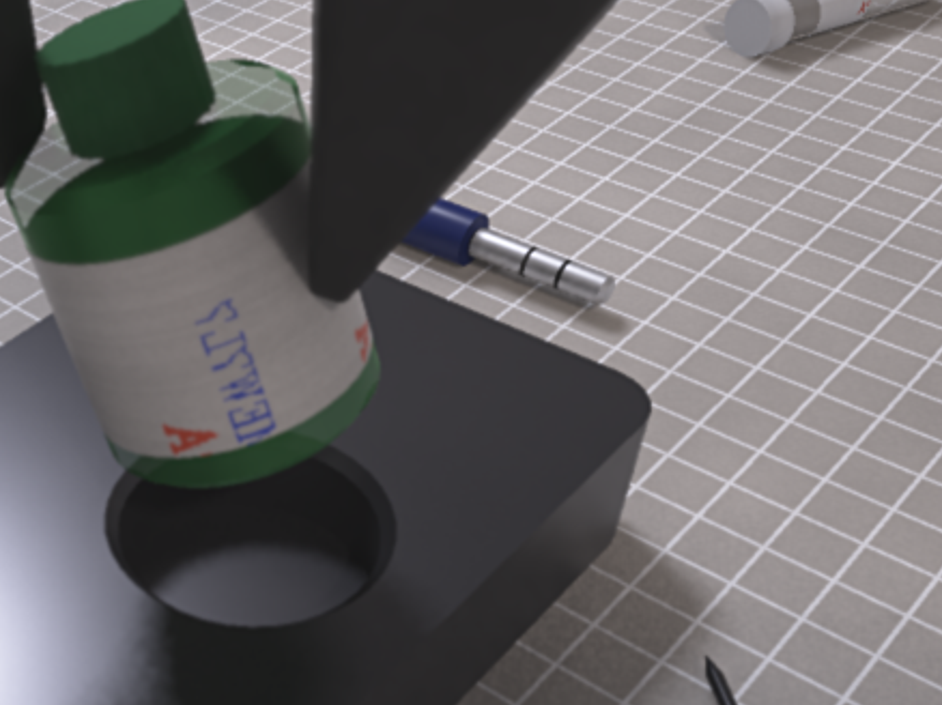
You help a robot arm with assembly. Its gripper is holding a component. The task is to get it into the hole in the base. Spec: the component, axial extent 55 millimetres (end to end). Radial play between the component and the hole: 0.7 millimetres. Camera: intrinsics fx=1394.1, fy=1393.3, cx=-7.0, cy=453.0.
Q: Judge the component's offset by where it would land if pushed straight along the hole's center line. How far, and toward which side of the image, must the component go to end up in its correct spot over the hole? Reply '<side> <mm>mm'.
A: right 1.2mm
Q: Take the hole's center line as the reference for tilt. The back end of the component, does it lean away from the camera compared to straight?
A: Yes
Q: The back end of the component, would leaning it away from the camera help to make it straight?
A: No
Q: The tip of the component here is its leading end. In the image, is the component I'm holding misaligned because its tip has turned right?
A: Yes
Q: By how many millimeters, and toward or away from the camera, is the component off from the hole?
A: 3.8 mm toward the camera.
